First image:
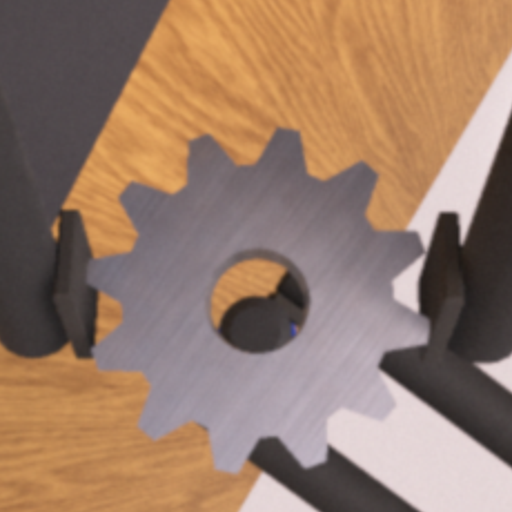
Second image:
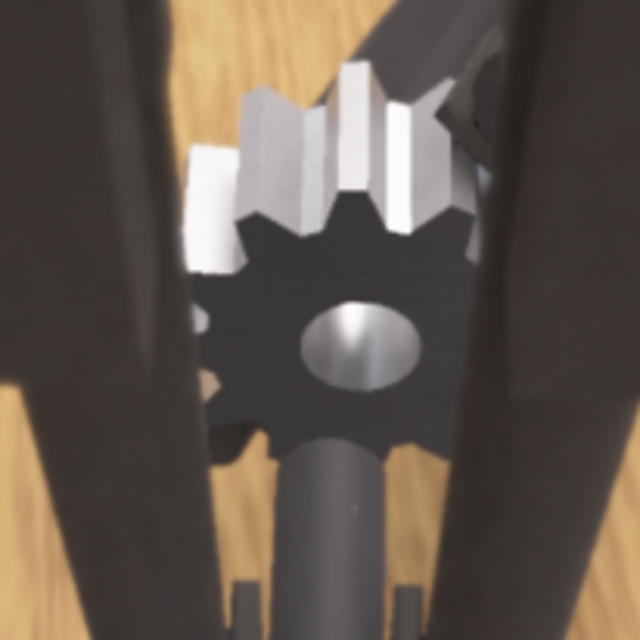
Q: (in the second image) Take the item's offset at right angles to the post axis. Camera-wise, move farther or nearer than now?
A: Nearer
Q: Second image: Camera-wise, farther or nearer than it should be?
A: Farther
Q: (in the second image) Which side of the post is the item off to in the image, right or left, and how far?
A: Right, 2.7 mm
